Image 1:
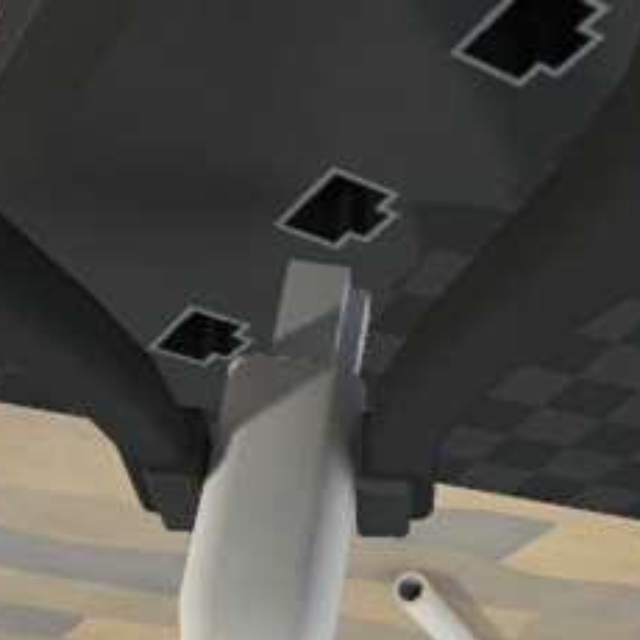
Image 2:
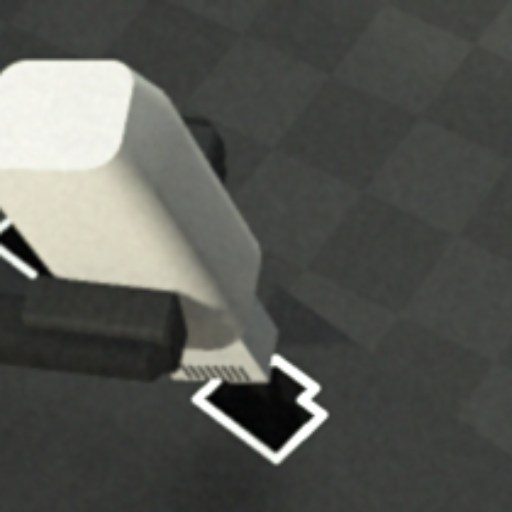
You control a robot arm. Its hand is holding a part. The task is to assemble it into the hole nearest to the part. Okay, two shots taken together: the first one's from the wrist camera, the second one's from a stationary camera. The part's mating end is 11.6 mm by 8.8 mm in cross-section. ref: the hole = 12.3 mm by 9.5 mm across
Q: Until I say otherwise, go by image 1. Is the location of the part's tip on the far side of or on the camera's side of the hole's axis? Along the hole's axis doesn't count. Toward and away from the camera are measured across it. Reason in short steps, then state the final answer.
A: Image 1: leading end at (320, 297), hole at (335, 209)
Image 2: leading end at (226, 356), hole at (259, 407)
Let g be the gap along the axis, d the offset away from image 1's camera, and s the offset to the right in image 1
s ≈ -1.4 mm
In image 1 it looks 9.5 mm out along the axis: 0.83 g + 0.55 d = 9.5
In image 2 it looks -2.3 mm across the axis (right is positive): 0.91 d + 0.42 s = -2.3
Solving: g = 12.7 mm, d = -1.9 mm
Answer: camera's side
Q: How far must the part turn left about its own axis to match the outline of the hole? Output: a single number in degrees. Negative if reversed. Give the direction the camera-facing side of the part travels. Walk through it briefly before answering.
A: Across its leading end, its midline runs from (282, 292) to (359, 301)
Matched to the hole, that would run from (287, 279) to (353, 314)
So it's rolled about 33° left
Answer: -33
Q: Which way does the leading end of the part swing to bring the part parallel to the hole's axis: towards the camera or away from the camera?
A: towards
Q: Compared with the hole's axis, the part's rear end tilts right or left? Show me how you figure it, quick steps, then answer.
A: Leading end at (320, 297)
30 mm back along its center line: (278, 520)
If it were straight, that would be at (314, 544)
The difference has a component of 35.7 px left
At about 9.42 px/mm, that's 35.7 / 9.42 = 3.8 mm
Its rear end leans asin(3.8 / 30) = 7° that way, so its leading end points right
Answer: left
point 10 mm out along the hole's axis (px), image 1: (333, 285)
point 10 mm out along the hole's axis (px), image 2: (248, 361)
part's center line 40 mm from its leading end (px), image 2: (95, 168)
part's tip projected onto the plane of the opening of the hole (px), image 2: (241, 414)
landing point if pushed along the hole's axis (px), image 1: (323, 199)
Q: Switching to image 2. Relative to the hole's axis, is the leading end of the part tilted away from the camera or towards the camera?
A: away
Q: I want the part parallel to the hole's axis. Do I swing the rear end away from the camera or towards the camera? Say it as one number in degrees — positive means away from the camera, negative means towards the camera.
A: 3
